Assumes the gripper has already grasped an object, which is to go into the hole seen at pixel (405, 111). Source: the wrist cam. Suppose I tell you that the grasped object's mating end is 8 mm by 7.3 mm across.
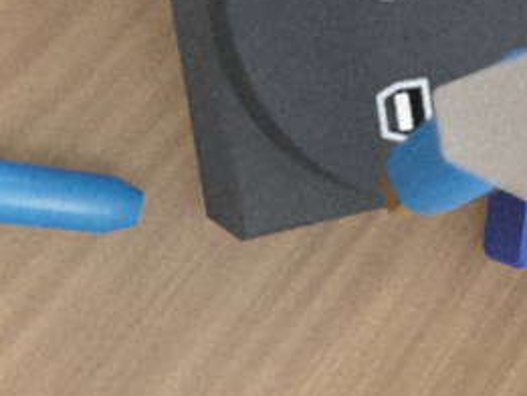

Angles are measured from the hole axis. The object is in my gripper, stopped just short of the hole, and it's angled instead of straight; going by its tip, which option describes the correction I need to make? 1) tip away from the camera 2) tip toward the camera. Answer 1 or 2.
2
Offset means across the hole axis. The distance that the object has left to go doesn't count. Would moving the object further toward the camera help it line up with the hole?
No
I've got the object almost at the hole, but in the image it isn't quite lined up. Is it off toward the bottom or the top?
bottom
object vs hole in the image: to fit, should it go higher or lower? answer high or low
high
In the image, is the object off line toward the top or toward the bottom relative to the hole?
Toward the bottom
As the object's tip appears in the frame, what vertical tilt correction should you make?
Tip tilted up
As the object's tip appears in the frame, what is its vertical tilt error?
Tip tilted down
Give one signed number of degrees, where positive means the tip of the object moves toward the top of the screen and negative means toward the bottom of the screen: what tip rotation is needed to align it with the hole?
18
